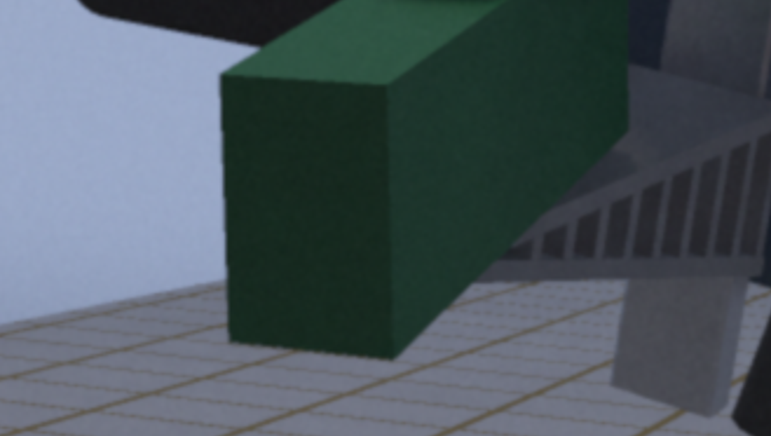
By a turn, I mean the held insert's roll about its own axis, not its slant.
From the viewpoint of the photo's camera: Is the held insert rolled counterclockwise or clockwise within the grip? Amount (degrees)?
9° counterclockwise

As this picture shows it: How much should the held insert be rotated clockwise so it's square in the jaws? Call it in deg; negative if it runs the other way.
9

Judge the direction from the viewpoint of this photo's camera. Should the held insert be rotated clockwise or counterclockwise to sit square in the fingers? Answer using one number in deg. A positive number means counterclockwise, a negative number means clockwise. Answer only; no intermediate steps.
-9
